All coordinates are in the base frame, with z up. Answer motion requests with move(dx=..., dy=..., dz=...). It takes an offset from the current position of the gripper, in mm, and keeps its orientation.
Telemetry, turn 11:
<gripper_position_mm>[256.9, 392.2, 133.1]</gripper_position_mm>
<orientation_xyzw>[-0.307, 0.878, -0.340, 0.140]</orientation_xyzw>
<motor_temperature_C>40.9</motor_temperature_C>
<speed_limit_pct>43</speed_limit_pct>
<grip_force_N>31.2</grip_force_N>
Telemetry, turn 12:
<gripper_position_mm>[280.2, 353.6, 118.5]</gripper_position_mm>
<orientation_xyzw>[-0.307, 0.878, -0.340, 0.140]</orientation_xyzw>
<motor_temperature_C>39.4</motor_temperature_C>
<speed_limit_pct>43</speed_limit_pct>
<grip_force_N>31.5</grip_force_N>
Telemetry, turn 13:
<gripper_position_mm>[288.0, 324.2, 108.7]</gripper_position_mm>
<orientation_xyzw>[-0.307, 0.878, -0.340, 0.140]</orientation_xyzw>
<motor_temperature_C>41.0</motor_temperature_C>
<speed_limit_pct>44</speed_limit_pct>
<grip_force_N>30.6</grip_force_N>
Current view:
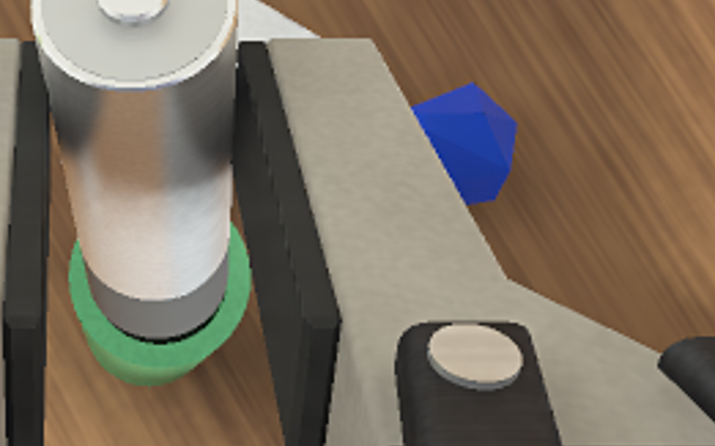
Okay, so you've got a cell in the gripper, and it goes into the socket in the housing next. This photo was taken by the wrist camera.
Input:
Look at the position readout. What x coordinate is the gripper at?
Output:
288.0 mm
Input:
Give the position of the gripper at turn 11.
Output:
[256.9, 392.2, 133.1]
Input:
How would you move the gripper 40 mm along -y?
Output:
move(dx=0.0, dy=-40.0, dz=0.0)
